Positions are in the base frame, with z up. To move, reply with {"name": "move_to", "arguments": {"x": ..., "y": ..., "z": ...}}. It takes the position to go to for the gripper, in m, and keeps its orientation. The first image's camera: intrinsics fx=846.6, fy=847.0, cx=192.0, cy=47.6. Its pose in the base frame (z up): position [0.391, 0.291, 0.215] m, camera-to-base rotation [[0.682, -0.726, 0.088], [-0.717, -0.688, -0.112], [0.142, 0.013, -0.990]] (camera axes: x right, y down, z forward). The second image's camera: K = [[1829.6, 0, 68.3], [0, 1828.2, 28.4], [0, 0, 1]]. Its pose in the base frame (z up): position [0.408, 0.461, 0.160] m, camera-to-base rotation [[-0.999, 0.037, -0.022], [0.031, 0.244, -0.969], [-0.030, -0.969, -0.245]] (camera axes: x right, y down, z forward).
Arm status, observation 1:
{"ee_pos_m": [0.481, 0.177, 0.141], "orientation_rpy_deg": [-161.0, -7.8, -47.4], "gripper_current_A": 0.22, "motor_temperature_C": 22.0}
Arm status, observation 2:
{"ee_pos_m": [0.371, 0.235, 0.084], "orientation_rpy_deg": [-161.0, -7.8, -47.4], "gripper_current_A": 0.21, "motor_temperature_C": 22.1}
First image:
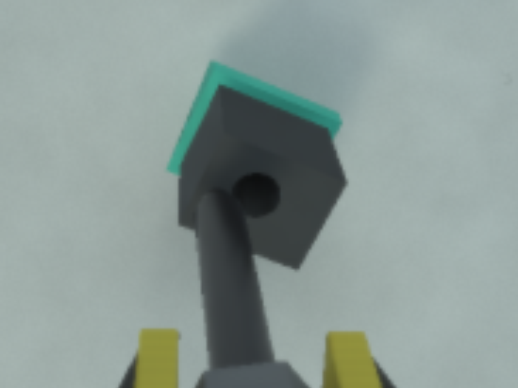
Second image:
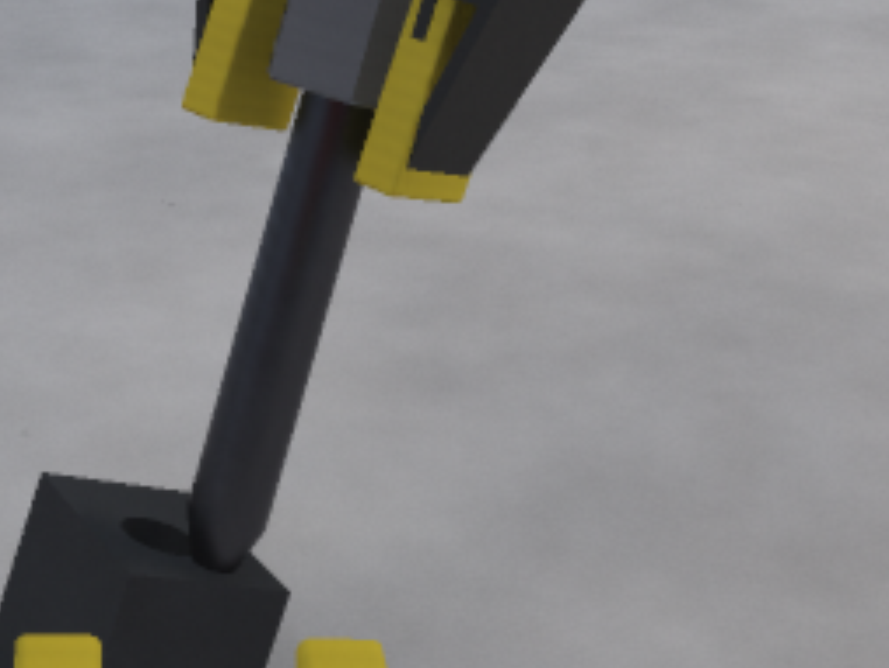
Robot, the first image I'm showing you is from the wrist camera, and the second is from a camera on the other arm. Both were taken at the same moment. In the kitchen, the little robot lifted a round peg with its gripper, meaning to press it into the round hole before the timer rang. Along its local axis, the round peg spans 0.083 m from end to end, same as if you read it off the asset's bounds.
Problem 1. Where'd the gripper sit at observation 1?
[0.481, 0.177, 0.141]
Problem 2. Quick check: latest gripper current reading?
0.21 A
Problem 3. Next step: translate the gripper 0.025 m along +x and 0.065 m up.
{"name": "move_to", "arguments": {"x": 0.396, "y": 0.235, "z": 0.149}}
